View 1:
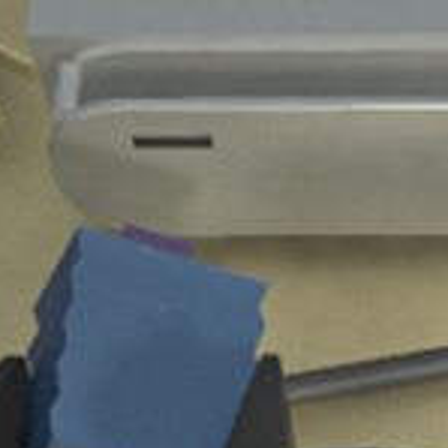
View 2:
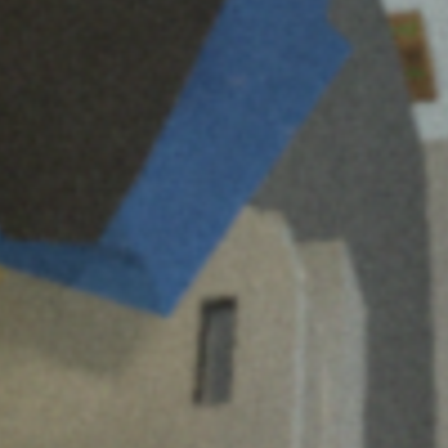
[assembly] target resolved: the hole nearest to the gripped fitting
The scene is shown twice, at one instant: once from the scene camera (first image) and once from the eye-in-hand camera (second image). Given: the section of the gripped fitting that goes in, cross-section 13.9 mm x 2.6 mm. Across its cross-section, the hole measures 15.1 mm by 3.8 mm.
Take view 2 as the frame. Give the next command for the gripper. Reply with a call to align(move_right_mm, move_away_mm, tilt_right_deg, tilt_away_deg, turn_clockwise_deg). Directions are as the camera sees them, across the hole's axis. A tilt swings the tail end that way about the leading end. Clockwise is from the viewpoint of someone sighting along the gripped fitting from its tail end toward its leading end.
align(-1.6, -0.4, -1, -2, -27)
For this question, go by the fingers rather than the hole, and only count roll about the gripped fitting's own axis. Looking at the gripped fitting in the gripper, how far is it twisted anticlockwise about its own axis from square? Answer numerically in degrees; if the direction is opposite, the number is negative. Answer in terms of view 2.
-31
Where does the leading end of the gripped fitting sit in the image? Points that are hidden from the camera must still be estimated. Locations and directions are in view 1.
x=158, y=236
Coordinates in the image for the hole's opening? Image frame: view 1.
x=172, y=142
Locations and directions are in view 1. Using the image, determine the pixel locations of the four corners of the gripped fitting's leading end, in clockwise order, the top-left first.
x=127, y=223, x=192, y=243, x=188, y=249, x=123, y=229
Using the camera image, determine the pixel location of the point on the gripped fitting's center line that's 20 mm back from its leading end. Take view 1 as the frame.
x=146, y=324
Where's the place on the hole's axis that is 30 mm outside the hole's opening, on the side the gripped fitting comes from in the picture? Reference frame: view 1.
x=162, y=270
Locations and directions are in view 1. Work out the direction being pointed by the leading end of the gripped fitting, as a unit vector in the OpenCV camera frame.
[0.05, -0.92, 0.40]
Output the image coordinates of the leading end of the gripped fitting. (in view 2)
x=172, y=225
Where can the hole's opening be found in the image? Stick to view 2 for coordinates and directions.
x=215, y=349
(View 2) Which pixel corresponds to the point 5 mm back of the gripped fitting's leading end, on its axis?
x=158, y=195
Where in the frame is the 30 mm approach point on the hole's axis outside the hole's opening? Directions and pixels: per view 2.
x=140, y=195
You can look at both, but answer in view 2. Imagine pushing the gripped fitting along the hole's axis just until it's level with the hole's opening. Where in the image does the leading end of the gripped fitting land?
x=226, y=341
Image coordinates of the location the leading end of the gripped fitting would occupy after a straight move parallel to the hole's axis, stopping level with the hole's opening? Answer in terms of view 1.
x=166, y=137
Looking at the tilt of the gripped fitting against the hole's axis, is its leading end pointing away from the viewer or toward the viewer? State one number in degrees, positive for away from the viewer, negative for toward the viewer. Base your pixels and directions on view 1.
0
